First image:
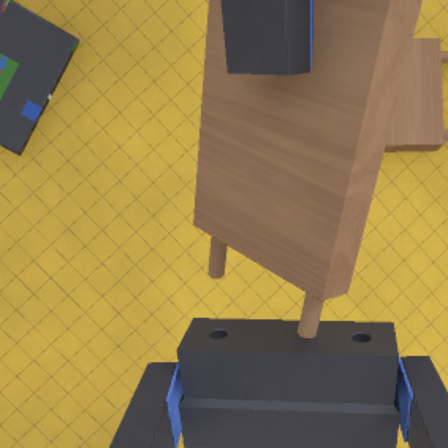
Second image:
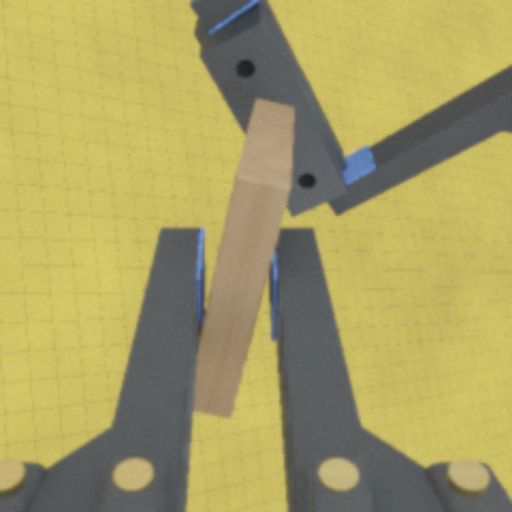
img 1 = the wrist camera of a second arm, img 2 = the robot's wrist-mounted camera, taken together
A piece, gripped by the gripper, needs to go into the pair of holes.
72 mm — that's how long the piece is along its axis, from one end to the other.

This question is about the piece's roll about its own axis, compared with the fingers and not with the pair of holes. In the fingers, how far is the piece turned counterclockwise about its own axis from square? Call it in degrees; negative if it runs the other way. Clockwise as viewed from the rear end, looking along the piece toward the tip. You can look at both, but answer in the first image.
-12
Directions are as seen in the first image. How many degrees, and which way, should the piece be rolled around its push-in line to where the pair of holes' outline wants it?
40° counterclockwise.
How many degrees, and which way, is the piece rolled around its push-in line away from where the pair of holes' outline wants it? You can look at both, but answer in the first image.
40° clockwise.
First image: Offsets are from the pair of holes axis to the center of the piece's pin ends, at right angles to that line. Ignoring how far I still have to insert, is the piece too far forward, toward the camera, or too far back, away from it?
It's too far back.
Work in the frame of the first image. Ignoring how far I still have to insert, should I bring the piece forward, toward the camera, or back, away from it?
I should bring it forward.
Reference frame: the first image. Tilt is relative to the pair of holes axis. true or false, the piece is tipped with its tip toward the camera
false
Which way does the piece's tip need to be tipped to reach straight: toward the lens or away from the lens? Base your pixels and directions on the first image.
Toward the lens, by 2°.
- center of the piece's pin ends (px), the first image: (258, 304)
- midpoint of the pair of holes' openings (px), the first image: (289, 335)
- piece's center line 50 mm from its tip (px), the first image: (291, 85)
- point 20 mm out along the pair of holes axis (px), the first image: (287, 255)
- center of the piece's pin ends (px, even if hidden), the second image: (256, 178)
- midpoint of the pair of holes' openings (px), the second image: (277, 128)
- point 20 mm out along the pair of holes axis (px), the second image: (281, 163)
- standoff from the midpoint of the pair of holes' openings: 3.1 mm
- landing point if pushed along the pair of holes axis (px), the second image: (256, 173)
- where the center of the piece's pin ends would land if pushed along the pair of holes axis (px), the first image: (258, 315)
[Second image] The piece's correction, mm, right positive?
6.2 mm
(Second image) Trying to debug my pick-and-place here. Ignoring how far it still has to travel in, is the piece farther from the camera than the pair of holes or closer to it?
Farther
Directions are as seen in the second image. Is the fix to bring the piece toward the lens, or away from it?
Toward the lens, 12.2 mm.
